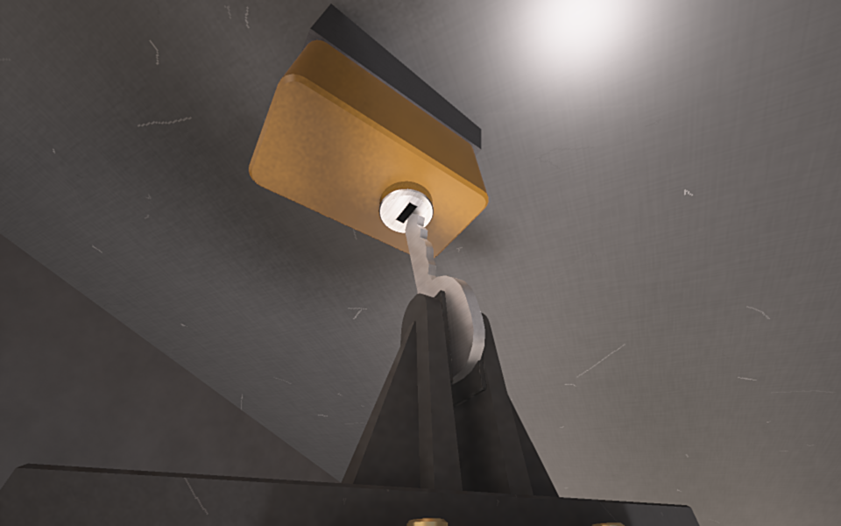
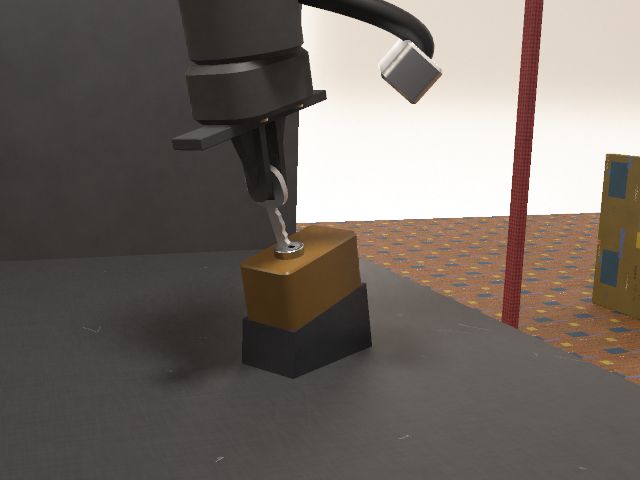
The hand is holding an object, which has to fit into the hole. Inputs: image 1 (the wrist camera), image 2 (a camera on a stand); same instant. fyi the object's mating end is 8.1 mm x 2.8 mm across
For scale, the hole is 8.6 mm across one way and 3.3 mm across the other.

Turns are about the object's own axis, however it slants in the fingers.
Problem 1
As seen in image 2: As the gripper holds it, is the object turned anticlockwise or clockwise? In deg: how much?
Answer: Clockwise, 6°
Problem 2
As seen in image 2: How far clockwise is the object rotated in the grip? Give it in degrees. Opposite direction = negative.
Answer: 6
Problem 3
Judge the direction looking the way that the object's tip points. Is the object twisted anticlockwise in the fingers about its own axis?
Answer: No
